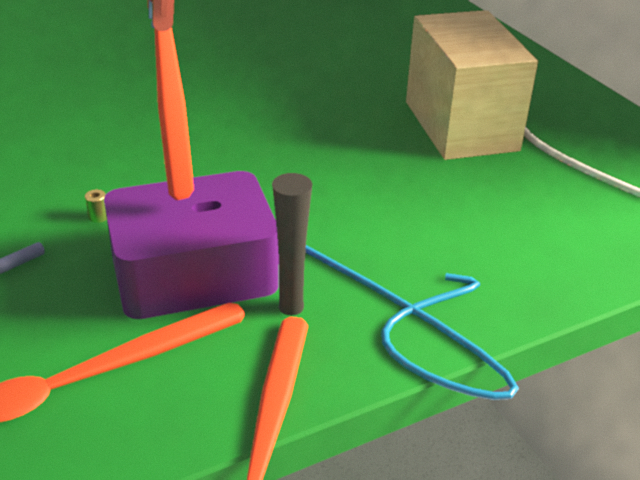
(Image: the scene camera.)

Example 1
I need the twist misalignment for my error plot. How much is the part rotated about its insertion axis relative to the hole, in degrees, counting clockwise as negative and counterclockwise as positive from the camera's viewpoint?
14°
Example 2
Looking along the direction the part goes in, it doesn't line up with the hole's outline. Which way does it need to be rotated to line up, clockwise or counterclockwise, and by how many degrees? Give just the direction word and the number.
clockwise 14
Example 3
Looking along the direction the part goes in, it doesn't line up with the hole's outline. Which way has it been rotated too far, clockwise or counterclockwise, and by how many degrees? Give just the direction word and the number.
counterclockwise 14
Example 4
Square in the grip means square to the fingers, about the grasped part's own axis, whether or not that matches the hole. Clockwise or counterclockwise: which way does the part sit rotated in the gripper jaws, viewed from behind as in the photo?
Counterclockwise
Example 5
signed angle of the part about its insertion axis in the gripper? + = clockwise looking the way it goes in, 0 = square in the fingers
-14°
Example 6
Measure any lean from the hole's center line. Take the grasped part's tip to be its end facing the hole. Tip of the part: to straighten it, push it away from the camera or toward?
Away
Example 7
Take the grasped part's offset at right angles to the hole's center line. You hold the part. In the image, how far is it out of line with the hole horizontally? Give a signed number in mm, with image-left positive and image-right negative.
+14.5 mm
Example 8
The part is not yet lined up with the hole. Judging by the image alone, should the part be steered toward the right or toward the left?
Toward the right
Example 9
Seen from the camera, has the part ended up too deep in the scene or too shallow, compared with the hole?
Too shallow
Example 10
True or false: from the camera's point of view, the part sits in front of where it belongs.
True
